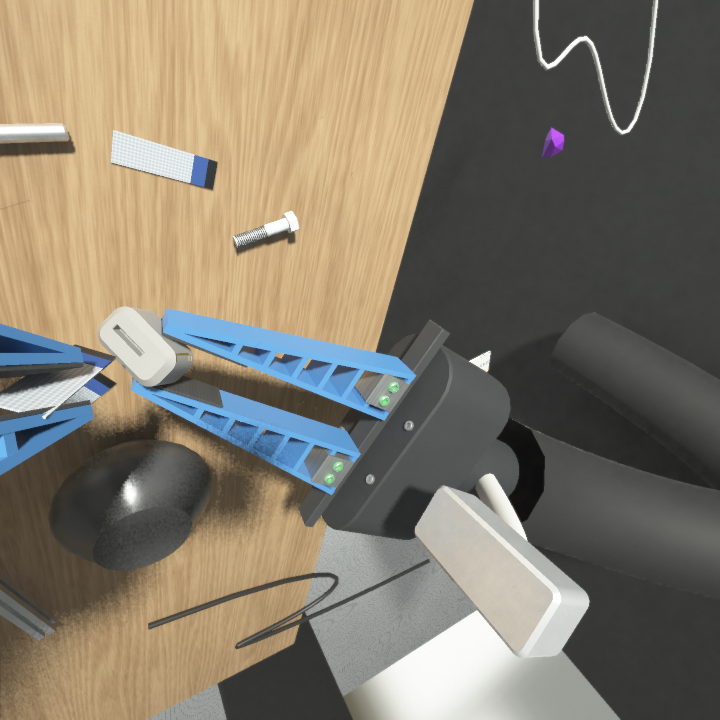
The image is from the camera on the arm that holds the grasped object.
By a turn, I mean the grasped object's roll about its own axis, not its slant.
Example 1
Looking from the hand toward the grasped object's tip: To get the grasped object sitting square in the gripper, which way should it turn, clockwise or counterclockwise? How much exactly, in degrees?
30° counterclockwise
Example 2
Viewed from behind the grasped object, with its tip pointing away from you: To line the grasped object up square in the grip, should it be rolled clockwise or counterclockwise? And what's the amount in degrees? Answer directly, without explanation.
30° counterclockwise
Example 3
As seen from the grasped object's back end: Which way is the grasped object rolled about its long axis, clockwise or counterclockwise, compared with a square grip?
Clockwise
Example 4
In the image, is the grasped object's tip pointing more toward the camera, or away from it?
Away
